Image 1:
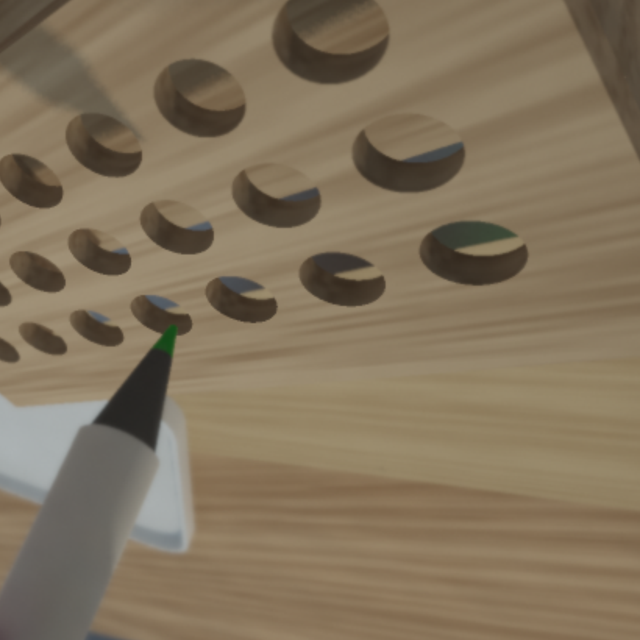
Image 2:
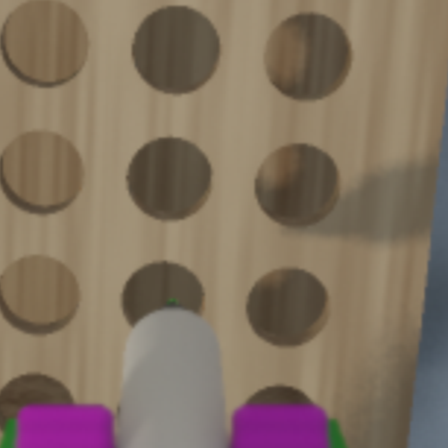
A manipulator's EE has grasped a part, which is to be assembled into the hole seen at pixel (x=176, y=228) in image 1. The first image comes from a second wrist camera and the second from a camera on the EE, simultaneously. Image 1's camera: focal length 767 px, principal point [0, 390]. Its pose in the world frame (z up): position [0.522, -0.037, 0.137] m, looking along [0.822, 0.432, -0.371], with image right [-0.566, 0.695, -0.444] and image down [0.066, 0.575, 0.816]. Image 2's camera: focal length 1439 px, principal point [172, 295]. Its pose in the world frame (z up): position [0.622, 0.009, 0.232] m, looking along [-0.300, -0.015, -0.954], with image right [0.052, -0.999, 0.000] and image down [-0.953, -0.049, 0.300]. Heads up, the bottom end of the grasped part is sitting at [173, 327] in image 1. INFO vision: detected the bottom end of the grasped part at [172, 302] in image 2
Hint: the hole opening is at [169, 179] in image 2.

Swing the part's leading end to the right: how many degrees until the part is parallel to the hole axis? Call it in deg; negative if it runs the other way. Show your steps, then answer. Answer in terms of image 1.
Leading end at [173, 327]
30 mm back along its center line: [55, 585]
If it were straight, that would be at [55, 585]
The difference has a component of 0.0 px to the right
At about 11.12 px/mm, that's 0.0 / 11.12 = 0.0 mm
Its tail end leans asin(0.0 / 30) = 0° that way
=> 0
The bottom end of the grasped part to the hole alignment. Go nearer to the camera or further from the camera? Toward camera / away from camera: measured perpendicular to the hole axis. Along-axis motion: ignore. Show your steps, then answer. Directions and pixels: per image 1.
Image 1: leading end at [173, 327], hole at [176, 228]
Image 2: leading end at [172, 302], hole at [169, 179]
Let g be the gap along the axis, d the offset away from image 1's camera, and s the offset to the right in image 1
s ≈ 4.5 mm
In image 1 it looks 9.3 mm out along the axis: 0.79 g + 0.62 d - 0.02 s = 9.3
In image 2 it looks 12.4 mm out along the axis: 0.22 g - 0.81 d + 0.55 s = 12.4
Solving: g = 17.7 mm, d = -7.4 mm
=> further
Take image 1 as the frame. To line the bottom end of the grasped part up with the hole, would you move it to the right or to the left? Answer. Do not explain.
left
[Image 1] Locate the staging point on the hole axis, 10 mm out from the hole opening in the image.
[146, 290]
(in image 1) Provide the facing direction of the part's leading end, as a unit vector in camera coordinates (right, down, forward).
[0.44, -0.82, 0.37]
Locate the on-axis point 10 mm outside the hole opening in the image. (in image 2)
[169, 200]
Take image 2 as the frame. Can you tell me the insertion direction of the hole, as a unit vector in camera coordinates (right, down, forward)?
[0.00, -0.30, 0.95]
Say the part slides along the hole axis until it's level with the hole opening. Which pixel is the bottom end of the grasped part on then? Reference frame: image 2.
[172, 254]
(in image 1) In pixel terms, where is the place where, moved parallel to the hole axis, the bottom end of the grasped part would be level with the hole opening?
[229, 205]
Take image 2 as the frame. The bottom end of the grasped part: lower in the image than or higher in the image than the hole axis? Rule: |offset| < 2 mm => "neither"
lower
